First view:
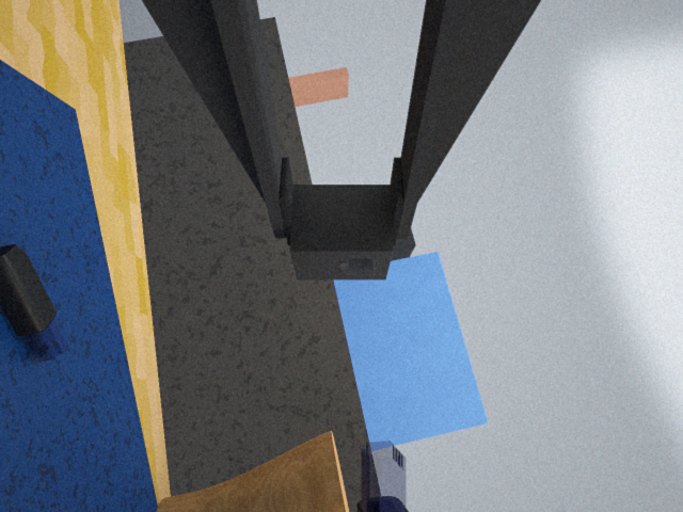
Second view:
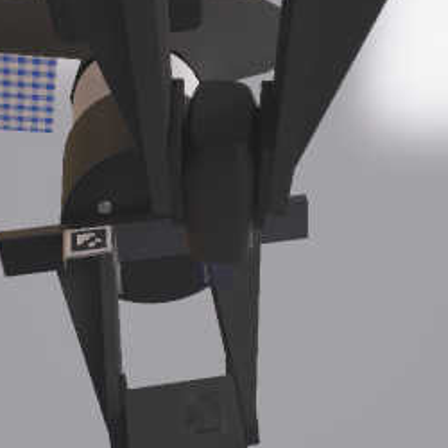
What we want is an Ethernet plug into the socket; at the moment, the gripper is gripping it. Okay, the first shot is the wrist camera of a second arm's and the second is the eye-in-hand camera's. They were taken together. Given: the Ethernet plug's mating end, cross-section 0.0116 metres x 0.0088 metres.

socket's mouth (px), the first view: [362, 266]
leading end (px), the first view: [385, 449]
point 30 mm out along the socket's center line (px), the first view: [364, 372]
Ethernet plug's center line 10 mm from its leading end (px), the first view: [385, 490]
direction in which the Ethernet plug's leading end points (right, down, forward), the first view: [0.00, -1.00, 0.05]
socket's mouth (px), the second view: [206, 412]
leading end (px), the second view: [218, 263]
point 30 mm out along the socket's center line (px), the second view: [199, 328]
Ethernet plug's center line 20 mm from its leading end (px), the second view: [219, 213]
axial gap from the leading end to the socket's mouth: 49 mm
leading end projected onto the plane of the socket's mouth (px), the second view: [226, 410]
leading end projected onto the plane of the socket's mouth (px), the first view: [378, 267]
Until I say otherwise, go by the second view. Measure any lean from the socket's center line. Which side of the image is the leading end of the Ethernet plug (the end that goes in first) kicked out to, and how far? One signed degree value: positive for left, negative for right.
2°
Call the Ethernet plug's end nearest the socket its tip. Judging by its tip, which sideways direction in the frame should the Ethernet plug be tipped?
Right
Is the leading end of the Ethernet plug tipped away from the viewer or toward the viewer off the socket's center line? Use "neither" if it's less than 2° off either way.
away
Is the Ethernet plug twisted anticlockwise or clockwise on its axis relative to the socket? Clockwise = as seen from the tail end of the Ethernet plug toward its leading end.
clockwise
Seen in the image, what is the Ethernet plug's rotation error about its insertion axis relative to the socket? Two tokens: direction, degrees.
clockwise 12
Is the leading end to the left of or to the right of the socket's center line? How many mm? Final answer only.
5 mm right
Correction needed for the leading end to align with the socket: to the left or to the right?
left
